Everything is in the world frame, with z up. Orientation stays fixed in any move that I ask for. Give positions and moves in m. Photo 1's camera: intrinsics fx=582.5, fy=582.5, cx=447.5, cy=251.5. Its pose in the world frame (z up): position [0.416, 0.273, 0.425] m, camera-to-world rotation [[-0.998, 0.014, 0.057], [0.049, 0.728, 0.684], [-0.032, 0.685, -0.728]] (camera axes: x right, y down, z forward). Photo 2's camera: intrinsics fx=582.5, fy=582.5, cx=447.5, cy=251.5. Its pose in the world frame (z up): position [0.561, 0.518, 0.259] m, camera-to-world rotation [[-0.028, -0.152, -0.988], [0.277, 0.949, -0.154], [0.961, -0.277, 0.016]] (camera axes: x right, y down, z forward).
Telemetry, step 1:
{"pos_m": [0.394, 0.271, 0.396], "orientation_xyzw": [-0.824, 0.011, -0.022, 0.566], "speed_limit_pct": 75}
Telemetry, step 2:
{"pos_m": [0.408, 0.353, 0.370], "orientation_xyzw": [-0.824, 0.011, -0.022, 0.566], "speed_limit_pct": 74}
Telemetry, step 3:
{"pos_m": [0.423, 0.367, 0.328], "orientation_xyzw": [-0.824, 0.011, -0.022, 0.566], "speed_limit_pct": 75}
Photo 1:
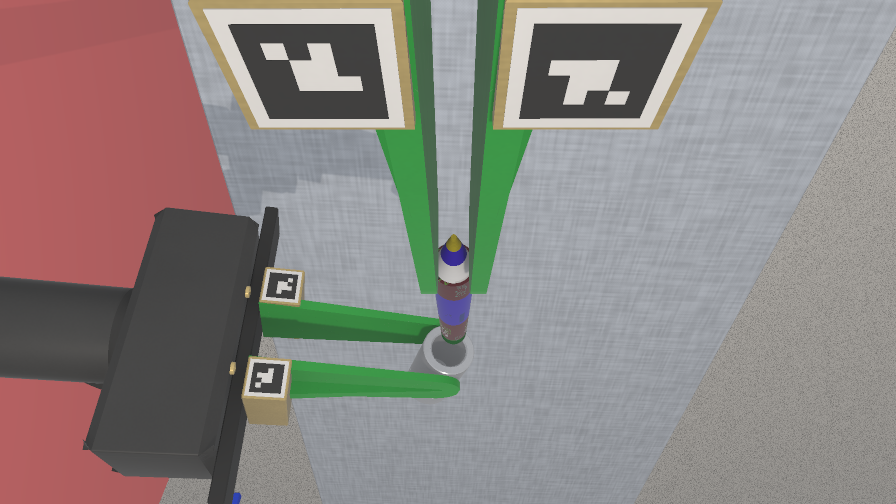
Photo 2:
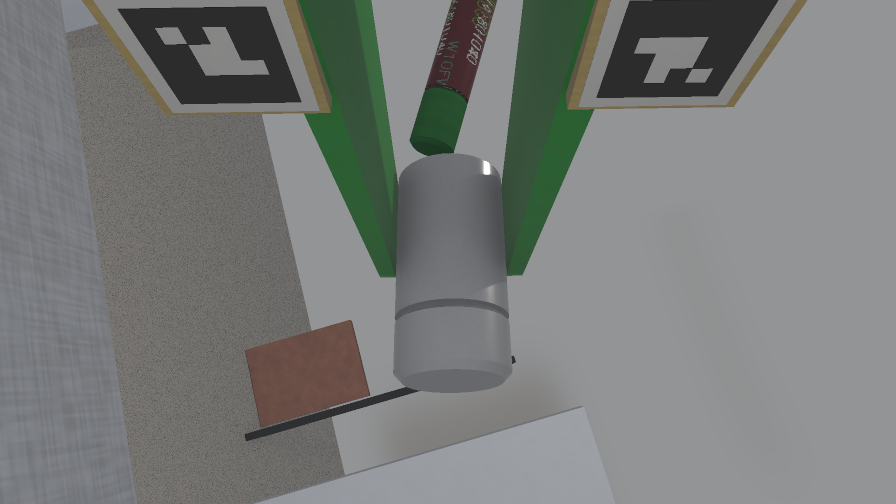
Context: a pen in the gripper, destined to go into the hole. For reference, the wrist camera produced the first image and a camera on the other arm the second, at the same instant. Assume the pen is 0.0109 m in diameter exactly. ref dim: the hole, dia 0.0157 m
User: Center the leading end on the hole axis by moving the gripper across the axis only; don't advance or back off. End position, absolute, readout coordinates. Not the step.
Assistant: [0.423, 0.368, 0.332]
